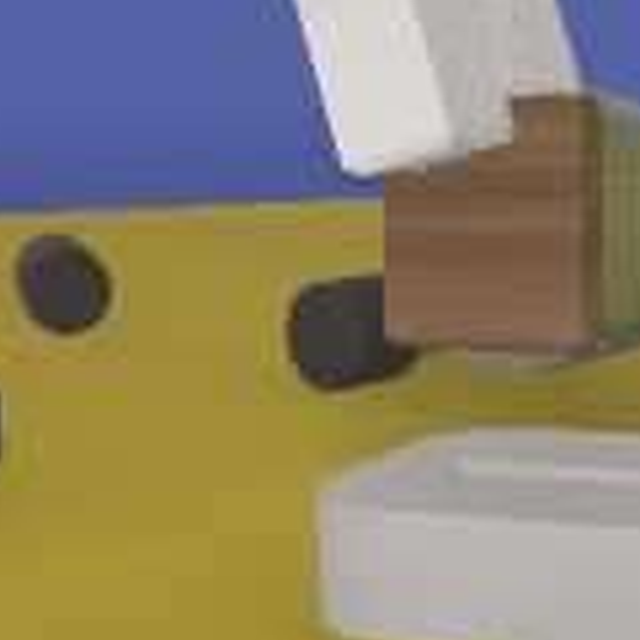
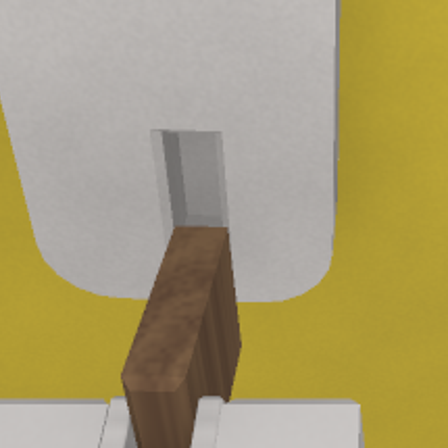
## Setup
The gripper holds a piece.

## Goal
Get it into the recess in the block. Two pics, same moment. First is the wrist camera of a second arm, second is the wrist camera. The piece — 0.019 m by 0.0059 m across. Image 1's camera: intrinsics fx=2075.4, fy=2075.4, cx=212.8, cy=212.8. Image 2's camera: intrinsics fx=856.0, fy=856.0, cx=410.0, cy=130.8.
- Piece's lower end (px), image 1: (493, 348)
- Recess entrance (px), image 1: (541, 474)
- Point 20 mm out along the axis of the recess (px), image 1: (534, 260)
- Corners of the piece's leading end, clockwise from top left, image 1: (398, 346), (416, 341), (591, 350), (575, 355)
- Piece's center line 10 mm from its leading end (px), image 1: (492, 239)
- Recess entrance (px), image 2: (193, 200)
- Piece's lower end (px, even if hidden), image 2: (211, 283)
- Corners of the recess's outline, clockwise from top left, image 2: (159, 136), (213, 138), (223, 257), (174, 255)
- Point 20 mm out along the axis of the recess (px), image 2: (157, 315)
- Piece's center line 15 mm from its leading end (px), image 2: (183, 383)
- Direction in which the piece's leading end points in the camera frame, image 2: [0.00, -0.55, 0.84]
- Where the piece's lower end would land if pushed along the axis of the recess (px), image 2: (228, 215)
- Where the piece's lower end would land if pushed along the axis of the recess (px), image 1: (498, 481)
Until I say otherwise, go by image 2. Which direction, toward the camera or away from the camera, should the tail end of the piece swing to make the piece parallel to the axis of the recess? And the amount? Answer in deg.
Away, 1°
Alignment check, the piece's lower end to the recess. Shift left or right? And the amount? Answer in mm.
Left, 4.8 mm
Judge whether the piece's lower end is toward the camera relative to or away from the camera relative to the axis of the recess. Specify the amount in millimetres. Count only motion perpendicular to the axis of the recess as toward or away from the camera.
Away, 1.2 mm
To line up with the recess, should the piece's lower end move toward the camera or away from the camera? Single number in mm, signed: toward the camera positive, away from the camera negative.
1.2
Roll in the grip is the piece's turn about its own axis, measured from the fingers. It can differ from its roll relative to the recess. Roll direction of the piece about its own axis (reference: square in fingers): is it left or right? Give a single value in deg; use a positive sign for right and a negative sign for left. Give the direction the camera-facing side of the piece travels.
2
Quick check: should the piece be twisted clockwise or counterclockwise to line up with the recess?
clockwise
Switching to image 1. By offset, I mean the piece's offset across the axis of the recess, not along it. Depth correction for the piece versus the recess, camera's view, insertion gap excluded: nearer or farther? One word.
farther
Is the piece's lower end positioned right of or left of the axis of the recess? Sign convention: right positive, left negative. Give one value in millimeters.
-4.0
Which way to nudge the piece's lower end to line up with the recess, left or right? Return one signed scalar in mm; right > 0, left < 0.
4.0
